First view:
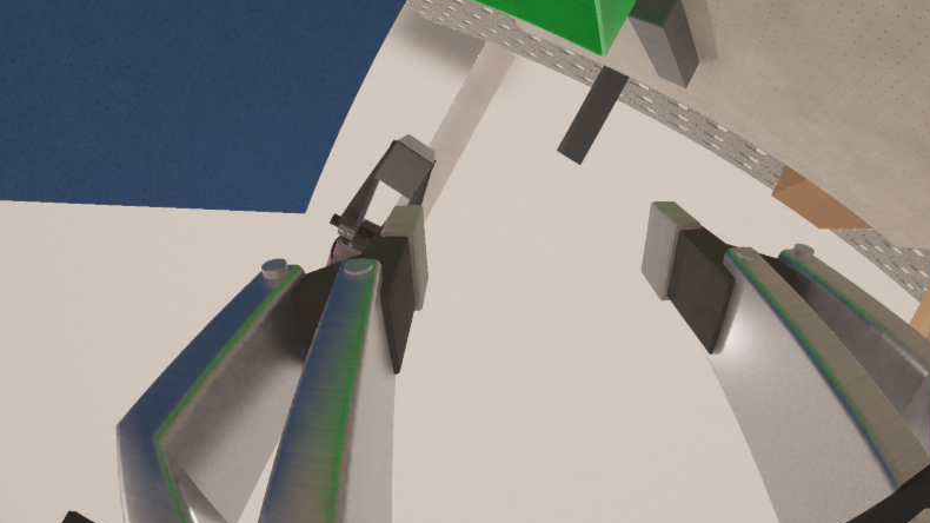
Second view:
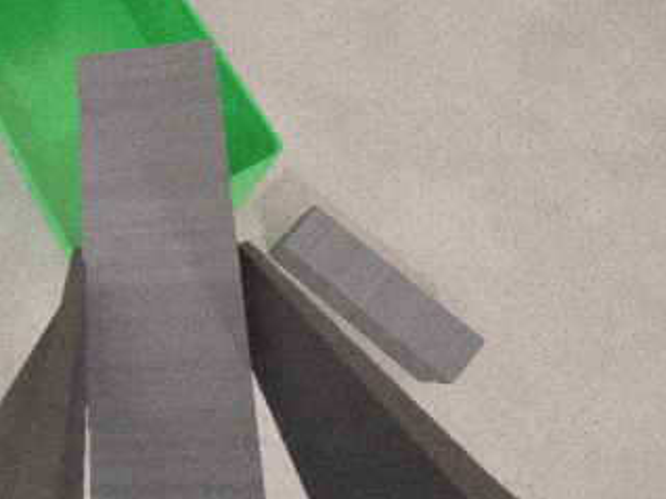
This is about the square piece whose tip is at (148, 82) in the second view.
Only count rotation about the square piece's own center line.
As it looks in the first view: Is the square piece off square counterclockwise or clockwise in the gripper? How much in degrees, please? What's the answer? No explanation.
7 degrees clockwise
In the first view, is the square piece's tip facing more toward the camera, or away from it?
toward
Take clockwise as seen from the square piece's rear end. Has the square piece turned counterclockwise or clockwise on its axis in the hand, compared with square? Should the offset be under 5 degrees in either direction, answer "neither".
counterclockwise
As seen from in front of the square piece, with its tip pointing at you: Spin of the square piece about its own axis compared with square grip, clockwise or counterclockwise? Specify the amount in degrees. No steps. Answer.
7 degrees clockwise
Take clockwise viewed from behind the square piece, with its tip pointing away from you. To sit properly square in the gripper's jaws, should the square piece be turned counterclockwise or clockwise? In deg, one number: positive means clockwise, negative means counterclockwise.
7
